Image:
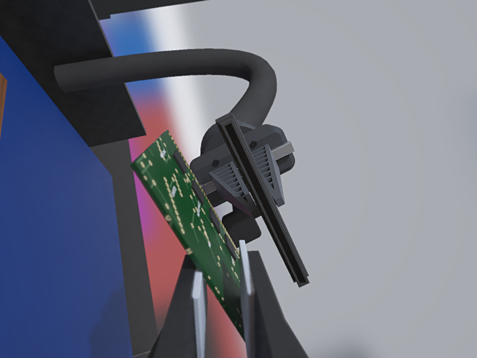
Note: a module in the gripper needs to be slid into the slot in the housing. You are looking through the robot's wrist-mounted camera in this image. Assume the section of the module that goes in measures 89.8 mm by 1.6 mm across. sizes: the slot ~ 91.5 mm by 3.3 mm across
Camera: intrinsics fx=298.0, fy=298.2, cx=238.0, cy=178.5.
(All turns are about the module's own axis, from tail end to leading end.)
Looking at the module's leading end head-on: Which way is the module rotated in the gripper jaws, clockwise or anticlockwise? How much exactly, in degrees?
26 deg clockwise
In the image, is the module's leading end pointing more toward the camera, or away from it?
Away
